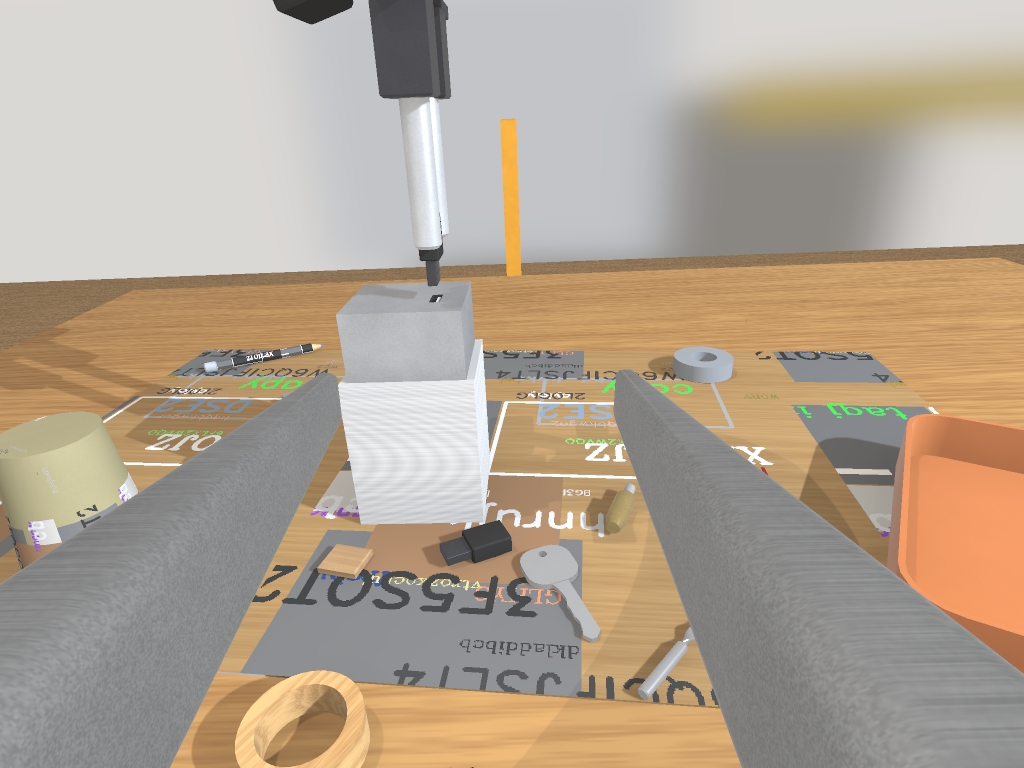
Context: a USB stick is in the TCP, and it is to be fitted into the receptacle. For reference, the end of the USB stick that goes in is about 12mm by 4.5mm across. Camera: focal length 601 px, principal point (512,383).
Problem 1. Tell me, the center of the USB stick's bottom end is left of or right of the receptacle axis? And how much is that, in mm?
Left, 0.1 mm
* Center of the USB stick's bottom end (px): (434,282)
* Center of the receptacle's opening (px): (436,298)
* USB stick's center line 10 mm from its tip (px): (432,261)
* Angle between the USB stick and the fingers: 0°
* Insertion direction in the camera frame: [0.04, 0.91, 0.41]
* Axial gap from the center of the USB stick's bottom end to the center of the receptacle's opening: 7.5 mm
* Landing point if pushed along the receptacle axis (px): (435,298)
